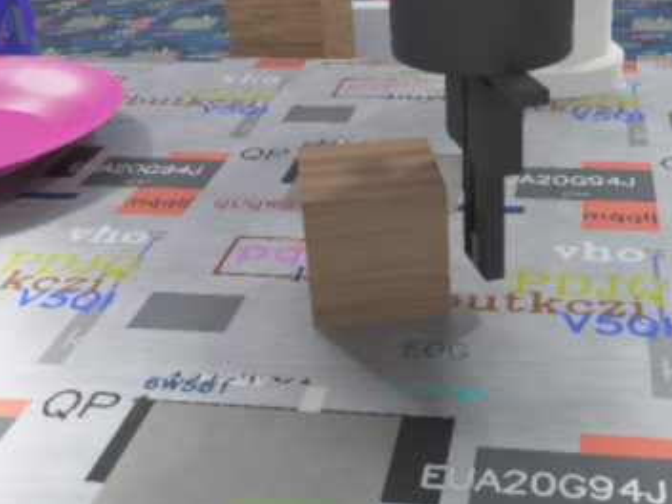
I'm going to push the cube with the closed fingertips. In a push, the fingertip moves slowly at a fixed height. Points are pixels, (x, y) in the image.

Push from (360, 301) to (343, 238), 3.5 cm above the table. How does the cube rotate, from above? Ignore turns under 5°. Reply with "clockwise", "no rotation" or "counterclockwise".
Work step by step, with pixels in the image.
In the image, it goes mostly up.
The center of mass is at (372, 229). Projected to the push's height, it's at (371, 217).
The push's line passes left of the center of mass.
Pushing up, left of the center of mass, turns it clockwise.
Answer: clockwise
